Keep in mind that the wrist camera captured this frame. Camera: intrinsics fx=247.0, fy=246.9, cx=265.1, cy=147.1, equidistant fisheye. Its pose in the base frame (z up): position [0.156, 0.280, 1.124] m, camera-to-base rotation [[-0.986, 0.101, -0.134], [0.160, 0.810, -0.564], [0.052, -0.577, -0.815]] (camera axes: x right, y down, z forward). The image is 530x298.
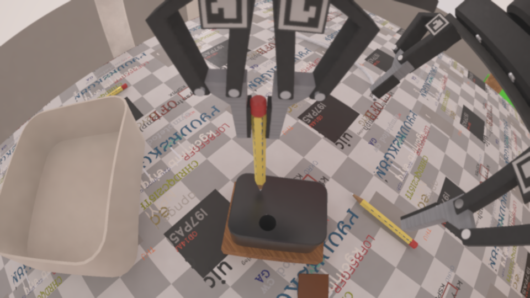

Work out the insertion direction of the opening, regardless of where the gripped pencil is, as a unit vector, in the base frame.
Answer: [0.00, 0.00, -1.00]

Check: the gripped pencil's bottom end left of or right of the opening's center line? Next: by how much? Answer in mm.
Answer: 8.5 mm left

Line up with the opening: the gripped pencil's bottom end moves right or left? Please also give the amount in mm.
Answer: 8.5 mm right

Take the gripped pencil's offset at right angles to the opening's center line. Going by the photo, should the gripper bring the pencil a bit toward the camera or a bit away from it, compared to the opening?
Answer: A bit toward the camera, 25.6 mm.

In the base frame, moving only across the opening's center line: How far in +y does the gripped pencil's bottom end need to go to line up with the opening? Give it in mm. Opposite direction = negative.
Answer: 26.9

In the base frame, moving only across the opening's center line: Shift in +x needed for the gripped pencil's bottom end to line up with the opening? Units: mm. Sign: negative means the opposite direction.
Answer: -1.3

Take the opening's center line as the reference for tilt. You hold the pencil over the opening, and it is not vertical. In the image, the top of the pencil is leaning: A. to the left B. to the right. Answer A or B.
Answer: A

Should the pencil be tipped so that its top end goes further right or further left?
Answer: right
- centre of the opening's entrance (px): [267, 222]
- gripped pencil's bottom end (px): [260, 190]
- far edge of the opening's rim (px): [268, 214]
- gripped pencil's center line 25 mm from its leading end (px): [260, 174]
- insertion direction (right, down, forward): [-0.05, 0.58, 0.81]
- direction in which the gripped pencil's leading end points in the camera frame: [-0.01, 0.59, 0.81]
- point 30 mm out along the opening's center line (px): [270, 208]
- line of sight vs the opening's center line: 18.2°
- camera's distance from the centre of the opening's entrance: 18.4 cm
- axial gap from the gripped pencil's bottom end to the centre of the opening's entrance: 0.2 mm
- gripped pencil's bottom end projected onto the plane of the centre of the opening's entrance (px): [260, 190]
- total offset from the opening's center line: 27.0 mm
